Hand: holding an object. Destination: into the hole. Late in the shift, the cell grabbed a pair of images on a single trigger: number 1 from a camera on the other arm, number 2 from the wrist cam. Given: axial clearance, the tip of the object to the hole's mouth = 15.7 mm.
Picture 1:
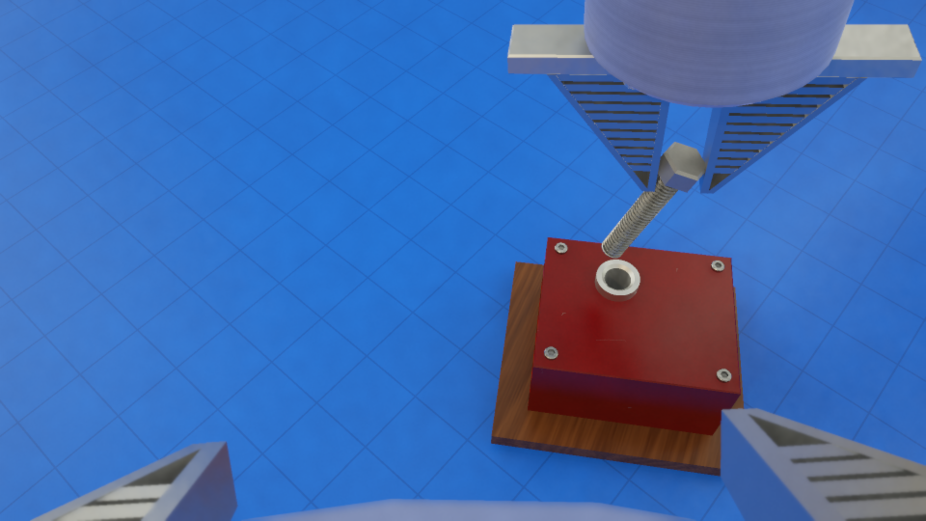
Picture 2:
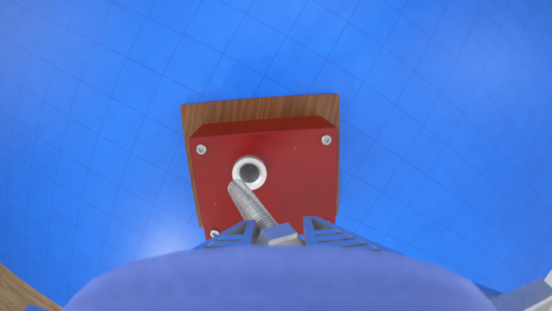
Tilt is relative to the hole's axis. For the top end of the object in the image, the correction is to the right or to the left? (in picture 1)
left
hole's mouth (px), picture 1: [618, 277]
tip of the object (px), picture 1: [611, 249]
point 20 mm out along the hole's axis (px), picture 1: [627, 244]
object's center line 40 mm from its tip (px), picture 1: [670, 178]
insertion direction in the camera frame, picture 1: [0.02, 0.58, 0.82]
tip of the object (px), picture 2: [237, 187]
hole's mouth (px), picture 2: [249, 174]
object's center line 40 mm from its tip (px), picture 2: [272, 239]
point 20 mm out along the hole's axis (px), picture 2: [248, 192]
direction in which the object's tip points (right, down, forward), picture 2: [-0.37, -0.26, 0.89]
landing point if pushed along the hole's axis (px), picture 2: [238, 174]
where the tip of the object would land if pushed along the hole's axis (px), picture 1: [605, 274]
